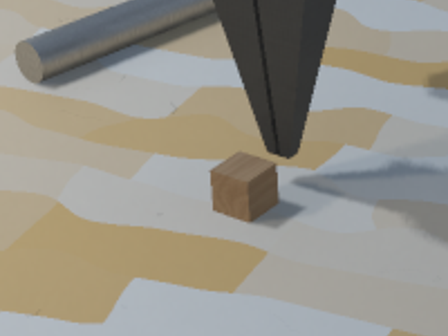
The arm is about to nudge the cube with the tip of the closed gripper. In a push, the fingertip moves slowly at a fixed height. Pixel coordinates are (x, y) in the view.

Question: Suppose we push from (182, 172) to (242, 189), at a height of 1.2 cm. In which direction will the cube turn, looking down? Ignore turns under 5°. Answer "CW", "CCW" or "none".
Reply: CCW
